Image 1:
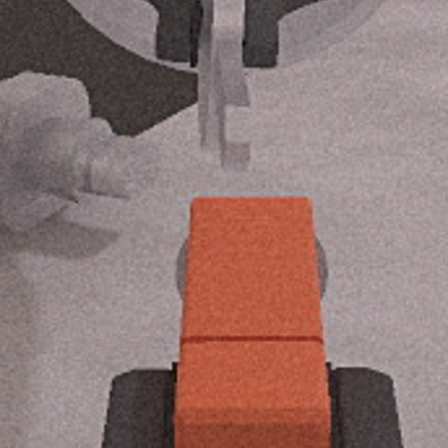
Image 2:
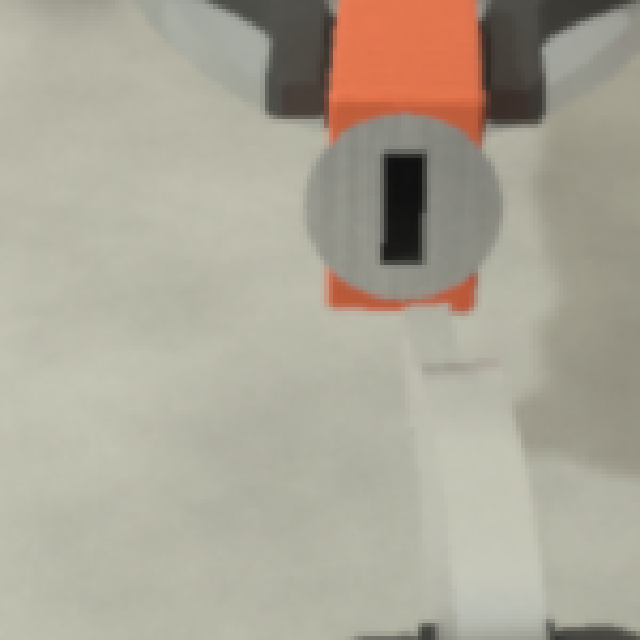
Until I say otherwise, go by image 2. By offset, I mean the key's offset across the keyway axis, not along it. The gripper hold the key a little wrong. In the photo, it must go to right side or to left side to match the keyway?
Left side
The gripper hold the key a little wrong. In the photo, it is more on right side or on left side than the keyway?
Right side
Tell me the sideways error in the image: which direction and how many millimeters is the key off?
Right, 1.5 mm
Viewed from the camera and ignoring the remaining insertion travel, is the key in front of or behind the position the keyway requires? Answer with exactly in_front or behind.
in_front
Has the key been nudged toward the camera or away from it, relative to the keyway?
Toward it
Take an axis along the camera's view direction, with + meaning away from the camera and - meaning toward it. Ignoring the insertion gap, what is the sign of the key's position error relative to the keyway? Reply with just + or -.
-
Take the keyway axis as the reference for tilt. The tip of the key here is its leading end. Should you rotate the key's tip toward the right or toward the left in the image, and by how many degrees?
Toward the right, 4°
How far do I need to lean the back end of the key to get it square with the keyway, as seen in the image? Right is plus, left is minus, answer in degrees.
-4°
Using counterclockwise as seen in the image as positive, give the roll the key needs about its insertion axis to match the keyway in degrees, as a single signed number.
-4
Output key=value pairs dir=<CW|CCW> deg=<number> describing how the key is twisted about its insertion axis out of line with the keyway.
dir=CCW deg=4
